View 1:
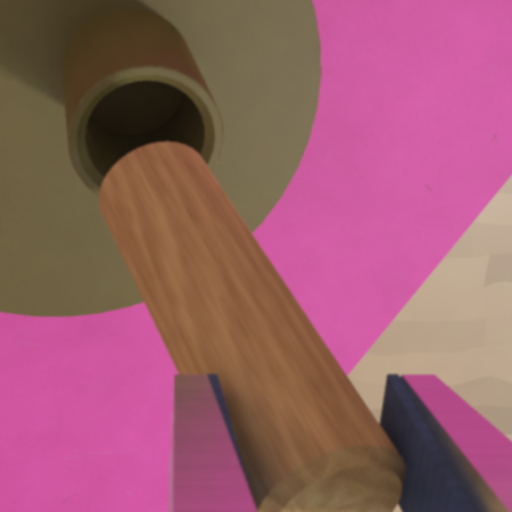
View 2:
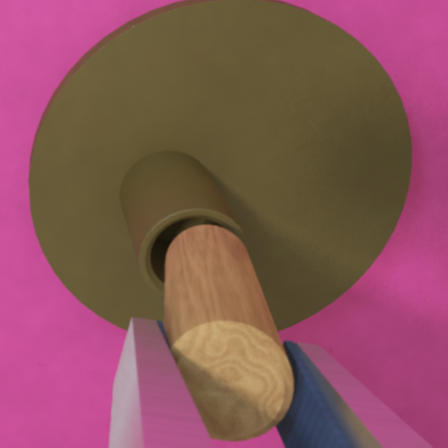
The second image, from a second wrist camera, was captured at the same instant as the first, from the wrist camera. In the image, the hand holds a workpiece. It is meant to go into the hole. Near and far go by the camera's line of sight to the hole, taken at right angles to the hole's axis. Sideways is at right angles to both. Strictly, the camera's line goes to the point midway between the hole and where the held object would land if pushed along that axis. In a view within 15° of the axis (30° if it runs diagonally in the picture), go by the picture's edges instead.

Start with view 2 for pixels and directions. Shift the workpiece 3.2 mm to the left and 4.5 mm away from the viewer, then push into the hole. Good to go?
Not yet. Tilt the workpiece's rear end 5° to the right and 18° away from the viewer, pivoting on its tip. Then make that move, and slide it straight in.
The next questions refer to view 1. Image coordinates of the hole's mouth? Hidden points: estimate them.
[145, 140]
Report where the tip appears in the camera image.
[150, 184]
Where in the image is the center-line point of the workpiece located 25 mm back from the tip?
[192, 258]
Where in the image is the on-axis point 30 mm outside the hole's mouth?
[161, 197]
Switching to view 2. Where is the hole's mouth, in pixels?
[193, 258]
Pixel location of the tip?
[207, 263]
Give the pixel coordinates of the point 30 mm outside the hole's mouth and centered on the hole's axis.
[217, 312]
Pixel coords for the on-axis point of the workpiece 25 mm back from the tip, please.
[211, 289]
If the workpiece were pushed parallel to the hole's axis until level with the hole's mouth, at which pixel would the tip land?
[198, 243]
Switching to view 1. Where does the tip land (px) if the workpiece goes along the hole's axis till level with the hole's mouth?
[145, 161]
